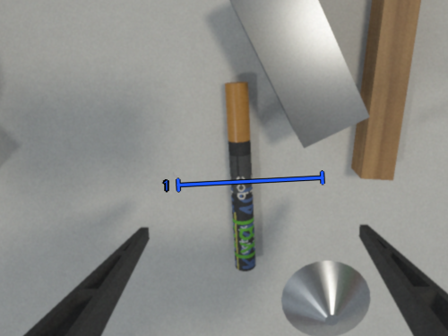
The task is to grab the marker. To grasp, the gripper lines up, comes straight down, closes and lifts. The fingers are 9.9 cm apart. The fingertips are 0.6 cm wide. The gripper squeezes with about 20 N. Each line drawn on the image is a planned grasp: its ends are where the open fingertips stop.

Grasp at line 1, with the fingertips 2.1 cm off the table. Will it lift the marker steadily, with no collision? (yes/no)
no
